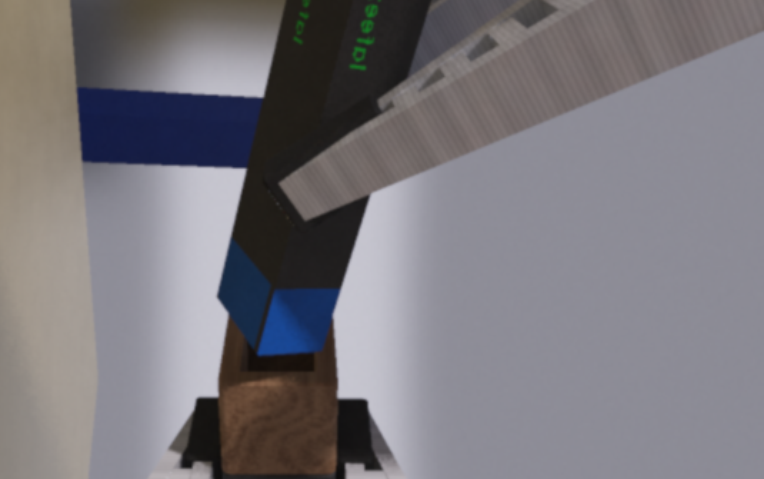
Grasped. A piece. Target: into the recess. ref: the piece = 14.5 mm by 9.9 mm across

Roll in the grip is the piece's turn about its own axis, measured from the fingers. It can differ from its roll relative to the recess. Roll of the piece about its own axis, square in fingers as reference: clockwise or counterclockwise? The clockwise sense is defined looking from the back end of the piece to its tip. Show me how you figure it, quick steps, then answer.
Across its tip, its midline runs from (239, 328) to (292, 326)
Square in the fingers, that would run from (237, 321) to (295, 334)
So it's rolled about 27° counterclockwise
Answer: counterclockwise

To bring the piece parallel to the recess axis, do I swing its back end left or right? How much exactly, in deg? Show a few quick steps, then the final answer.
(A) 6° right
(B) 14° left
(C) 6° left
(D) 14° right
Tip at (266, 327)
30 mm back along its center line: (322, 122)
If it were straight, that would be at (262, 115)
The difference has a component of 60.3 px right
At about 8.16 px/mm, that's 60.3 / 8.16 = 7.4 mm
Its back end leans asin(7.4 / 30) = 14° that way, so its tip points left
Answer: B

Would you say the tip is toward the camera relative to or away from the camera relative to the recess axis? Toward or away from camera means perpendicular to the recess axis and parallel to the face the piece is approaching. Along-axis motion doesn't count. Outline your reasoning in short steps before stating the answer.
Tip at (266, 327), recess at (279, 342)
Gap along the axis ≈ 6.9 mm
Pushed straight in, it lands at (267, 369)
Its miss has a component of 26.3 px toward the camera
Scale that way ≈ 3.67 px/mm
Offset = 26.3 / 3.67 = 7.2 mm
Answer: toward

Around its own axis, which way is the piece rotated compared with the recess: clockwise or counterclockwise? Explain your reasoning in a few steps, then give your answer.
Across its tip, its midline runs from (239, 328) to (292, 326)
Matched to the recess, that would run from (237, 321) to (295, 334)
So it's rolled about 27° counterclockwise
Answer: counterclockwise

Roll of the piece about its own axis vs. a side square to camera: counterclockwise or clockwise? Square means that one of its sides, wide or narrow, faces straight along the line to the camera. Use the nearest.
counterclockwise

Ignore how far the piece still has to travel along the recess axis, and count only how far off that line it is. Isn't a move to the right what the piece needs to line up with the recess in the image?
Yes

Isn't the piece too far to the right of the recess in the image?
No

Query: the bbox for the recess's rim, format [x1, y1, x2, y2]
[239, 316, 316, 371]

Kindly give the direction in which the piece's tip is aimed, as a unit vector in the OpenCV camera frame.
[-0.24, 0.86, 0.44]
